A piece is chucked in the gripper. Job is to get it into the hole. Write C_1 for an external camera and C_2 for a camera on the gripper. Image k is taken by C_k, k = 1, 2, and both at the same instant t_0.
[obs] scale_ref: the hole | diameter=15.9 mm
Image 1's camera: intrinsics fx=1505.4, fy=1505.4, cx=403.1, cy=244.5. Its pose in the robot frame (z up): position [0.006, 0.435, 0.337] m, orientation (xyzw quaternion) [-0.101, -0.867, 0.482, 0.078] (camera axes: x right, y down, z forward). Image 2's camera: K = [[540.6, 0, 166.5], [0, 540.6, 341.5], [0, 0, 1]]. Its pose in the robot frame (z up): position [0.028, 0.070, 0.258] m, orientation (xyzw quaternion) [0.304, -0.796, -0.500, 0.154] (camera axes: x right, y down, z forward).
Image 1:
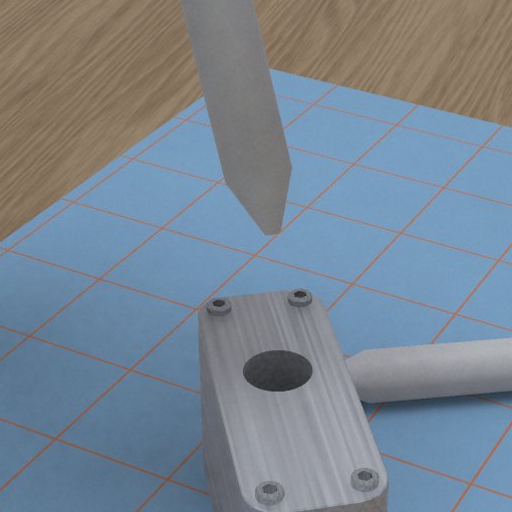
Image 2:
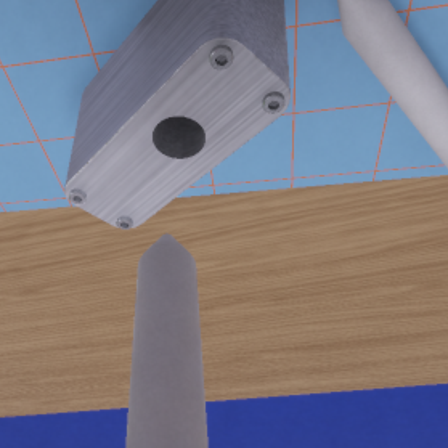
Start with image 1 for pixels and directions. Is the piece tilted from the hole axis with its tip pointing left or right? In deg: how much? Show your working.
Tip at (272, 232)
30 mm back along its center line: (240, 97)
If it were straight, that would be at (271, 106)
The difference has a component of 31.9 px left
At about 4.87 px/mm, that's 31.9 / 4.87 = 6.6 mm
Its back end leans asin(6.6 / 30) = 13° that way, so its tip points right
=> right, 13 degrees
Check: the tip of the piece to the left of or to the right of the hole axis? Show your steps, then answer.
Tip at (272, 232), hole at (277, 370)
Gap along the axis ≈ 37.4 mm
Pushed straight in, it lands at (273, 373)
Its miss has a component of 4.0 px left
Scale that way ≈ 4.41 px/mm
Offset = 4.0 / 4.41 = 0.9 mm
=> left
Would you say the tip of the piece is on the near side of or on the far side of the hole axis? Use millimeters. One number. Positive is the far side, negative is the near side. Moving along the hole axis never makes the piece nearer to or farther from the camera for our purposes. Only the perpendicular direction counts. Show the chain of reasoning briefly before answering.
Image 1: tip at (272, 232), hole at (277, 370)
Image 2: tip at (166, 239), hole at (178, 138)
Let g be the gap along the axis, d the offset away from image 1's camera, and s the offset to the right in image 1
s ≈ -0.9 mm
In image 1 it looks 29.5 mm out along the axis: 0.81 g + 0.59 d = 29.5
In image 2 it looks 25.3 mm out along the axis: 0.67 g - 0.49 d + 0.55 s = 25.3
Solving: g = 37.5 mm, d = -1.4 mm
=> -1.4
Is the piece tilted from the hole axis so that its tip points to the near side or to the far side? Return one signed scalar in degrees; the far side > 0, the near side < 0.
-15
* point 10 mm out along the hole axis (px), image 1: (277, 334)
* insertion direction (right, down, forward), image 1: [-0.04, 0.85, 0.52]
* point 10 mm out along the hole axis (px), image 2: (177, 163)
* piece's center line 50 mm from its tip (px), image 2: (166, 379)
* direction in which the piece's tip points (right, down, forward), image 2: [0.00, -0.69, 0.72]
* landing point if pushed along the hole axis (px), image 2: (174, 138)
